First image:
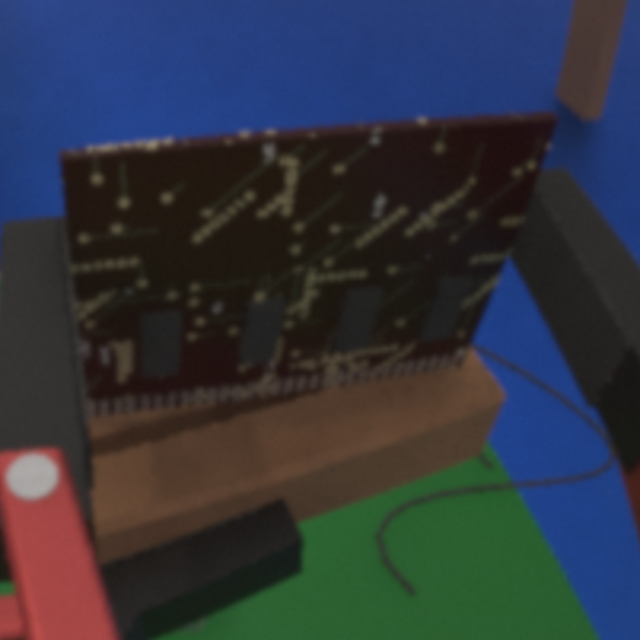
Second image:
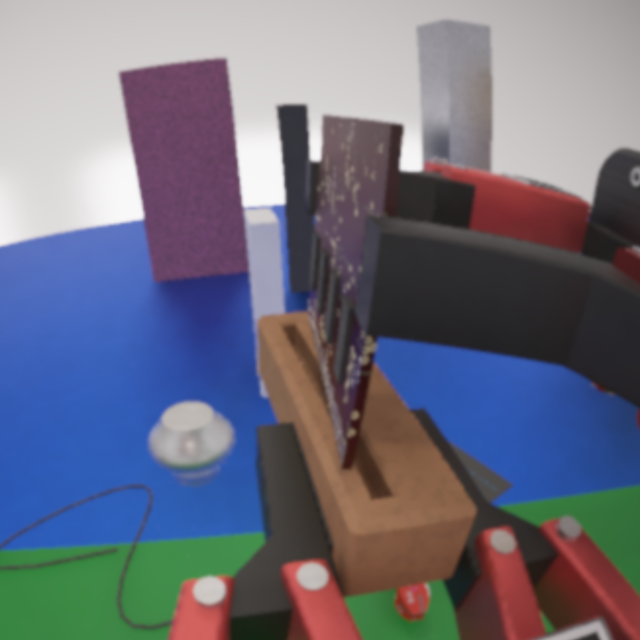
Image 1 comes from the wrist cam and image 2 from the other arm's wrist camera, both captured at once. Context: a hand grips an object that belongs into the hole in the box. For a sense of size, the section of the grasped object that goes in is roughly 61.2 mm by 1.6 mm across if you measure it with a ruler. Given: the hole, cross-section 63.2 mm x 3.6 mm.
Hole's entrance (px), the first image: [260, 397]
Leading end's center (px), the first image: [281, 390]
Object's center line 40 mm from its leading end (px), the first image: [320, 191]
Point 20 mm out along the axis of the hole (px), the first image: [271, 304]
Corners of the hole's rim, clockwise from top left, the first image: [59, 443], [425, 336], [436, 351], [65, 462]
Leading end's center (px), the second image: [325, 373]
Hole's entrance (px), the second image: [326, 387]
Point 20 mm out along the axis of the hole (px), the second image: [330, 290]
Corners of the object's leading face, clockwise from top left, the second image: [308, 316], [314, 316], [350, 466], [340, 466]
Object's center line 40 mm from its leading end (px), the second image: [346, 169]
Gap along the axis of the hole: 1.3 mm
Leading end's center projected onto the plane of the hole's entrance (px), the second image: [325, 378]
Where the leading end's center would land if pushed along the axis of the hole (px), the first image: [281, 395]

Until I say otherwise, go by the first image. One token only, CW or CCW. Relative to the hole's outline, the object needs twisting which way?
CCW

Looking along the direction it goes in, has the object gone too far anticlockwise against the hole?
No

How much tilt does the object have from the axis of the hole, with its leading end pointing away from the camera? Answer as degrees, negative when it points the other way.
4

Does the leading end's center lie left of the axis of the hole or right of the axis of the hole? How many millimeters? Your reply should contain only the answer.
Right, 3.1 mm

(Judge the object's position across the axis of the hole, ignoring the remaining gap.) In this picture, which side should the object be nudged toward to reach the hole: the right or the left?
It should be nudged toward the left.

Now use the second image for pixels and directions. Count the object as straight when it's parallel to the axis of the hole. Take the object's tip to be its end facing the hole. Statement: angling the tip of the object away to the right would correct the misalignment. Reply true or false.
true
